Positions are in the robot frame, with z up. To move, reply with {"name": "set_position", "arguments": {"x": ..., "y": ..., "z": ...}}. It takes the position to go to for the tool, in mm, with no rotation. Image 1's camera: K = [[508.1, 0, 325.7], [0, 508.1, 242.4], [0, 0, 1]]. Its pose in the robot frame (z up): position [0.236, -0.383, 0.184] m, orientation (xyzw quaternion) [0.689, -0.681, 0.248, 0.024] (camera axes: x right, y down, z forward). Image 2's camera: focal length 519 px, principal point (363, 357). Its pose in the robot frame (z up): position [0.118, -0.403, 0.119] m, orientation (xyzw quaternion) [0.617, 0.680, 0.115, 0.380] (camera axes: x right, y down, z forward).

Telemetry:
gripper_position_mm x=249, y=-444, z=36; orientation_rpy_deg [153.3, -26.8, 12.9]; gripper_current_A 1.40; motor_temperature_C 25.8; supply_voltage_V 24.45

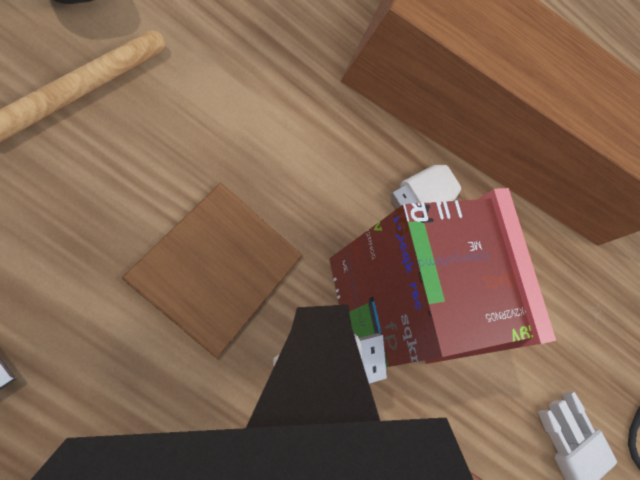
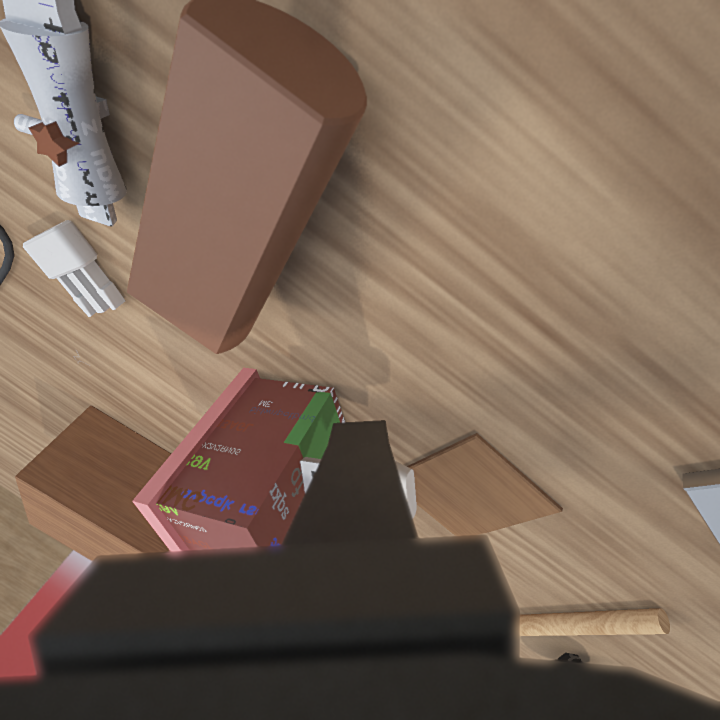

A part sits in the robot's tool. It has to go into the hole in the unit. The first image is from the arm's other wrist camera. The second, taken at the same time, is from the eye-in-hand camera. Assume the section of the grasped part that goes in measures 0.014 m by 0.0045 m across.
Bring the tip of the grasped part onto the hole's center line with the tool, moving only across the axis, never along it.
{"name": "set_position", "arguments": {"x": 262, "y": -442, "z": 26}}
